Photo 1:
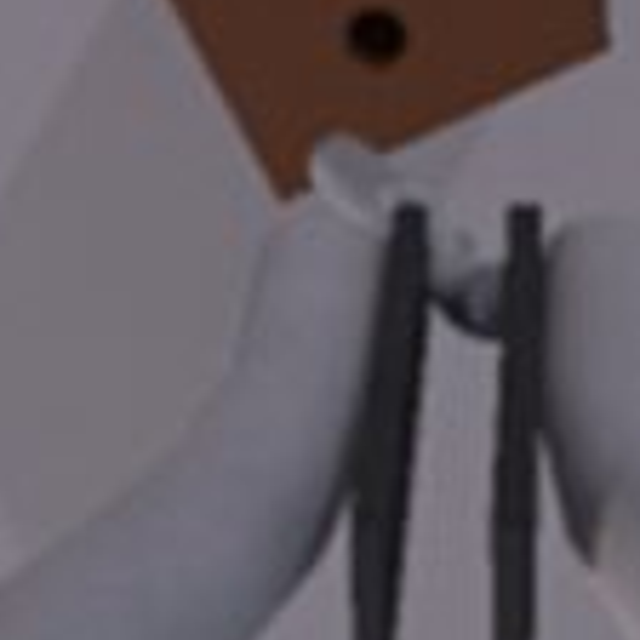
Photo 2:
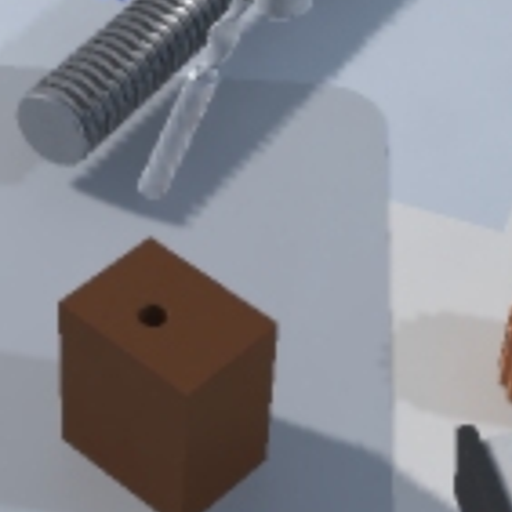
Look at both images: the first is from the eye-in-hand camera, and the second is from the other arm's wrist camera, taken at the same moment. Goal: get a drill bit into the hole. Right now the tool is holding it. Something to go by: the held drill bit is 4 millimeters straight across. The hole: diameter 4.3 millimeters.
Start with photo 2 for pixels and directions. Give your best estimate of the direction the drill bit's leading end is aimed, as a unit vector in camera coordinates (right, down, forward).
[-0.29, 0.61, 0.74]
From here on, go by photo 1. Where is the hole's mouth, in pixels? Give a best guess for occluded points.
(376, 38)
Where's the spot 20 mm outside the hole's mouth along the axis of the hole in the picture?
(358, 135)
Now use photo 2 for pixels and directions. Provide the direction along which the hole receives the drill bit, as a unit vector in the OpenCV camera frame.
[-0.01, 0.72, 0.69]
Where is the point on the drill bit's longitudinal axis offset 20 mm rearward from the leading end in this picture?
(195, 95)
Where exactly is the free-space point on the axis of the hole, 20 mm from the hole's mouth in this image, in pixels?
(155, 215)
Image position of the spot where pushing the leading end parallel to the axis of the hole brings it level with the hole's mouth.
(148, 311)
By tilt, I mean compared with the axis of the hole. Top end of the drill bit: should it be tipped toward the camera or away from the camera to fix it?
away
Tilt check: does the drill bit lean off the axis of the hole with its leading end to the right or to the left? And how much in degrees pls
Left, 16.3°
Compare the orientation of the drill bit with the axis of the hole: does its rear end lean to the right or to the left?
Right
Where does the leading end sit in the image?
(150, 190)
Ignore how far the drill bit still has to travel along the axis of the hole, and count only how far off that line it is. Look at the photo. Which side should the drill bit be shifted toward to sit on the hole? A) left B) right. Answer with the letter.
B
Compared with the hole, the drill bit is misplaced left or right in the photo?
Left
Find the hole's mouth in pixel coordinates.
(153, 314)
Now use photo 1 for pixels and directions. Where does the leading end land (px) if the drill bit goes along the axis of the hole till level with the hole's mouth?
(365, 44)
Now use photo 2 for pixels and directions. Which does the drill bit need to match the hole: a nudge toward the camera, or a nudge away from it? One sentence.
It needs a nudge toward the camera.
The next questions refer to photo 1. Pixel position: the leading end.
(341, 165)
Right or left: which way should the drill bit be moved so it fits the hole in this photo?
right
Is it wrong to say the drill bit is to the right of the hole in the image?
Yes
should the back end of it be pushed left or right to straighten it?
left
